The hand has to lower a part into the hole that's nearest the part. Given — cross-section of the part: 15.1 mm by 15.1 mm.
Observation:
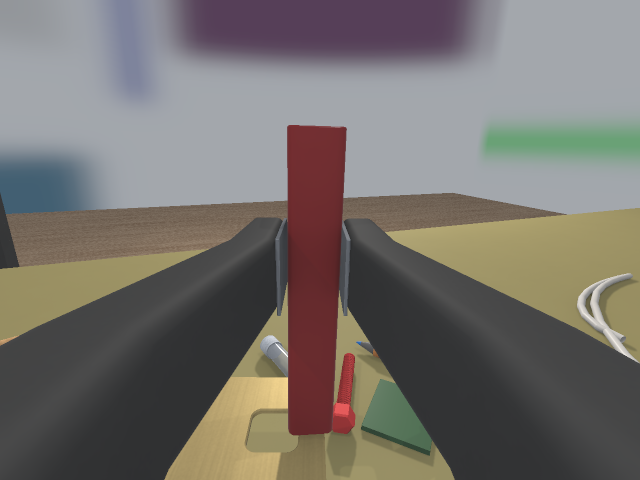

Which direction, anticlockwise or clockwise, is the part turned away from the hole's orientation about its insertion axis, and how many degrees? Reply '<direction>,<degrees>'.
anticlockwise,5
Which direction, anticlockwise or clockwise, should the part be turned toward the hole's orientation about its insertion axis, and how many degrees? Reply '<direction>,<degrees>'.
clockwise,5
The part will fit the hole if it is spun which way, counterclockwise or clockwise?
clockwise
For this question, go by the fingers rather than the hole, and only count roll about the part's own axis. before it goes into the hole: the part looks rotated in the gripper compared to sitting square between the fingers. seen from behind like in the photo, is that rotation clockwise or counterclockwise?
counterclockwise
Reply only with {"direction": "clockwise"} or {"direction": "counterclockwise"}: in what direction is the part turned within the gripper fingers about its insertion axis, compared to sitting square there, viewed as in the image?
{"direction": "counterclockwise"}
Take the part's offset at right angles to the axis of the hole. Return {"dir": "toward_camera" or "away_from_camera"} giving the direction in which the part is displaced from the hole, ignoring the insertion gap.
{"dir": "away_from_camera"}
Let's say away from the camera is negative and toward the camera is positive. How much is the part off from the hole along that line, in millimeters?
-1.8 mm
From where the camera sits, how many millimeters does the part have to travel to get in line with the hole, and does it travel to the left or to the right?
12.5 mm, to the left
